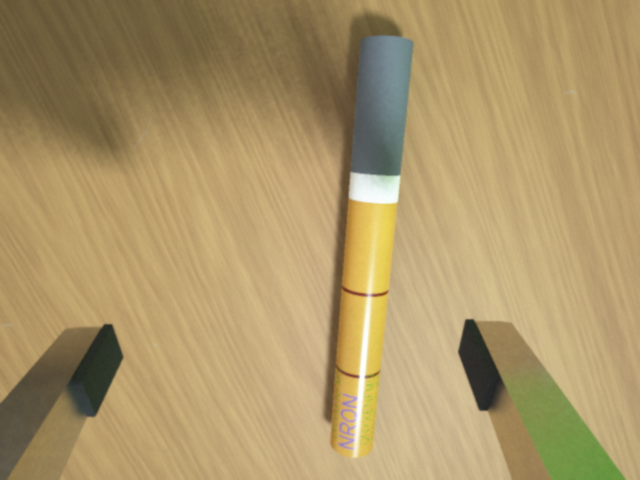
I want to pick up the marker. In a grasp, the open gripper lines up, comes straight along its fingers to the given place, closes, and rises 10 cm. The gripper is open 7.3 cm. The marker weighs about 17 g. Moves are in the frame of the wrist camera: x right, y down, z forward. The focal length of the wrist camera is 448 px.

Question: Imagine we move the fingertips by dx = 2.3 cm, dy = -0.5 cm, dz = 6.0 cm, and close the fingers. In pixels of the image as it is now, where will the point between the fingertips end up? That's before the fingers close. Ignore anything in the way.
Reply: (369, 284)

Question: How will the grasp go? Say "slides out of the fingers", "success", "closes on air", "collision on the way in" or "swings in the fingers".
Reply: success

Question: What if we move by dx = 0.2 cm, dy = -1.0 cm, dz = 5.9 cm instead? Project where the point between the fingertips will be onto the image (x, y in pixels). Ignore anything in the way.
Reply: (308, 272)
